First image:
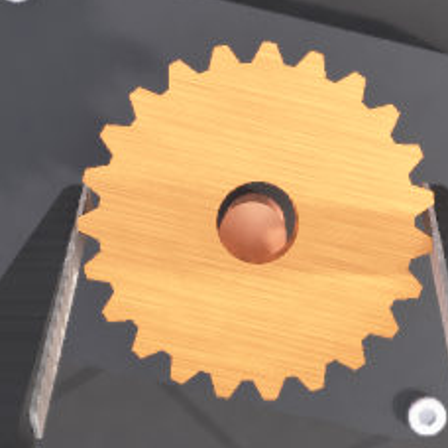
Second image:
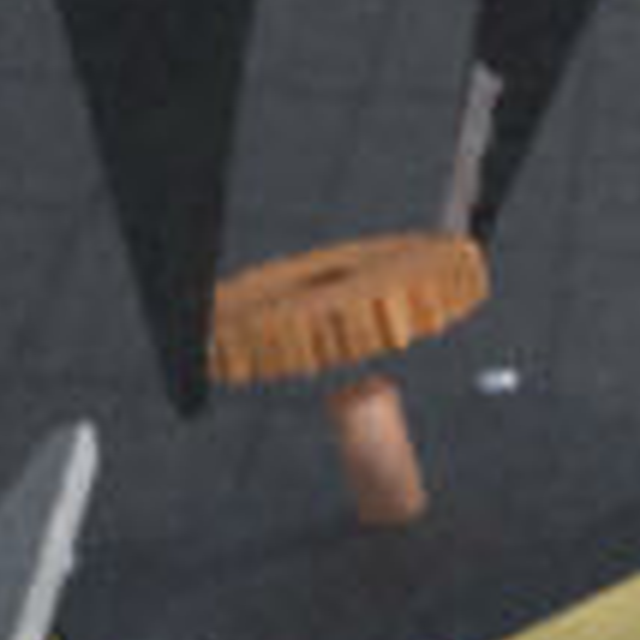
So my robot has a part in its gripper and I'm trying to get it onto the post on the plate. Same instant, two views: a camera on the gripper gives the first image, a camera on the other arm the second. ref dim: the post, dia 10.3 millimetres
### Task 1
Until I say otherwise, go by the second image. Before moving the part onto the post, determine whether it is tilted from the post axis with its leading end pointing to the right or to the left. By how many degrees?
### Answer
1° left
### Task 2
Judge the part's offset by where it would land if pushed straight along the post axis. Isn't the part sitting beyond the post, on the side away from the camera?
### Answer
Yes
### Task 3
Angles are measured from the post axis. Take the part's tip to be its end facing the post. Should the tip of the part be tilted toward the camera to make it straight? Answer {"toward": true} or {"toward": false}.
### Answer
{"toward": false}
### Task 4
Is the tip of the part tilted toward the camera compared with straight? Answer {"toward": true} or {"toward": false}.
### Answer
{"toward": true}
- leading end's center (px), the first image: (256, 218)
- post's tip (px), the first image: (252, 235)
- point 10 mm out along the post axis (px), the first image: (251, 243)
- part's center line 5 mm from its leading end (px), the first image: (257, 221)
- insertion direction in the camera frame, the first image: [0.00, -0.07, 1.00]
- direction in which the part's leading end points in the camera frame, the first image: [-0.04, -0.05, 1.00]
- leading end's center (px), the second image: (331, 325)
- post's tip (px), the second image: (359, 392)
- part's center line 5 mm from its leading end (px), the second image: (323, 294)
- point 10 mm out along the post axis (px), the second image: (341, 331)
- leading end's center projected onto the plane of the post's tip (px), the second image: (348, 388)
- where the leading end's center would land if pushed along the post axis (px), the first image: (256, 212)
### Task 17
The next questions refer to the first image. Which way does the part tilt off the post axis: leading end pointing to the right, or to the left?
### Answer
left
